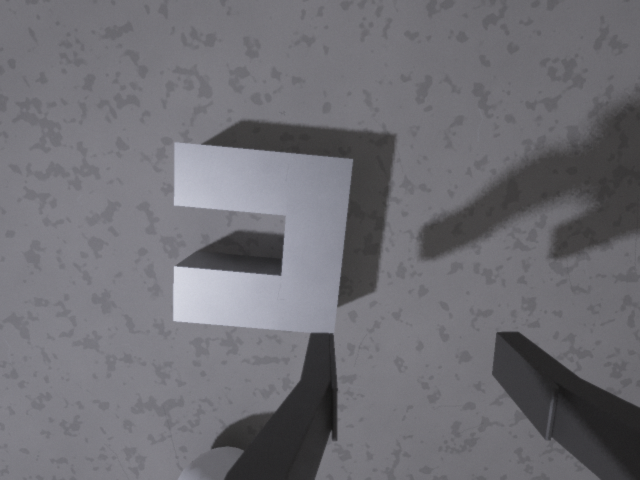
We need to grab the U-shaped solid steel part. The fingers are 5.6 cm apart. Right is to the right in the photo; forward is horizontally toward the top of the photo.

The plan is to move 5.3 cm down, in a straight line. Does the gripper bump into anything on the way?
Yes

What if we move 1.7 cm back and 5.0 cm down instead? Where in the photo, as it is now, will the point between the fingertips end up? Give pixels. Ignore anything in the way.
(386, 332)

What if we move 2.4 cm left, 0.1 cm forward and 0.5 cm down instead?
(343, 344)

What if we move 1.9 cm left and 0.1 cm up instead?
(358, 355)

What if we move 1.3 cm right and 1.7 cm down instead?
(435, 330)
